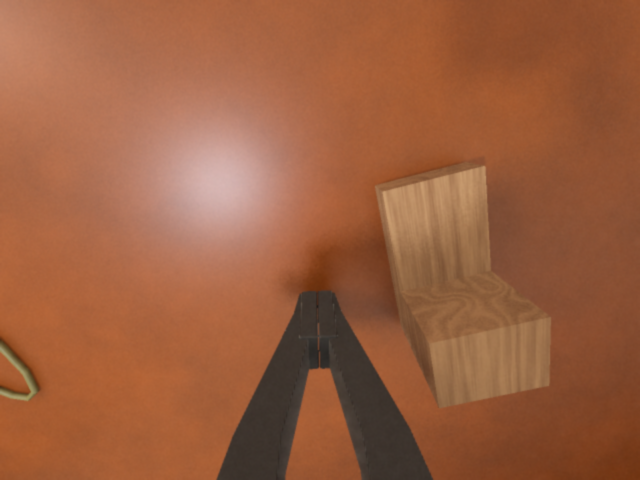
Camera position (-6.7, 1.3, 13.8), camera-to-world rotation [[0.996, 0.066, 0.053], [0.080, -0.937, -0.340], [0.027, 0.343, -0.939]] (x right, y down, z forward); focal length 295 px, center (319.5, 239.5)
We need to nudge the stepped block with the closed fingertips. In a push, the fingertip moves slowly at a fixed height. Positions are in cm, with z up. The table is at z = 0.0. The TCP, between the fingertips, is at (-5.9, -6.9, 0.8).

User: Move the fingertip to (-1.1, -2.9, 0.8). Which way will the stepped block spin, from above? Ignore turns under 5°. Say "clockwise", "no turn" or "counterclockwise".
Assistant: clockwise

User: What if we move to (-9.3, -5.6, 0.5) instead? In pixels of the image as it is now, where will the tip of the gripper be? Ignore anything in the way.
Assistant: (250, 274)

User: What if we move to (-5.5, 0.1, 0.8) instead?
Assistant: (339, 165)

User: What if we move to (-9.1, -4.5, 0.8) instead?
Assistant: (254, 257)
